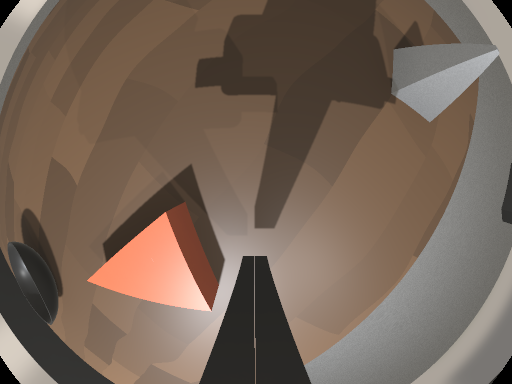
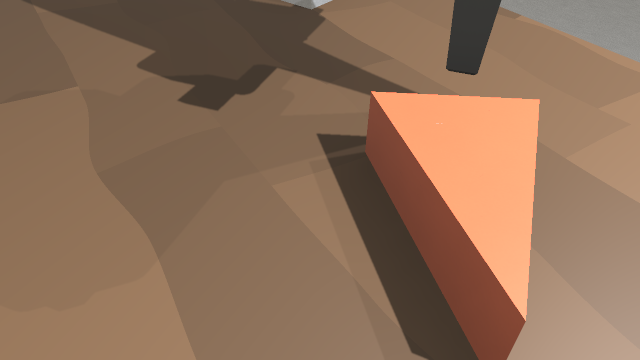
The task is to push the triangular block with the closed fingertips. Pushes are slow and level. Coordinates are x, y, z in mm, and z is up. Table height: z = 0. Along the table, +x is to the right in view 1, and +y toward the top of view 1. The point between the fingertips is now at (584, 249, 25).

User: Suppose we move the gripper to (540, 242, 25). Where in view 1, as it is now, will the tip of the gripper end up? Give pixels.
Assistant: (181, 271)

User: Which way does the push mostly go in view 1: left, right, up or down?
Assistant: left

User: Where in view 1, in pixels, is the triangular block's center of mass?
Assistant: (153, 264)

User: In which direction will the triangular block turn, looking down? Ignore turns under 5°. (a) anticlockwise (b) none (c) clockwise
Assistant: b

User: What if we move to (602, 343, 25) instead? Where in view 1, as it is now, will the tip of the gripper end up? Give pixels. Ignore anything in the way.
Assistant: (288, 90)

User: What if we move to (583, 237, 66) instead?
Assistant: (252, 337)

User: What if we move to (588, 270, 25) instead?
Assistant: (262, 231)
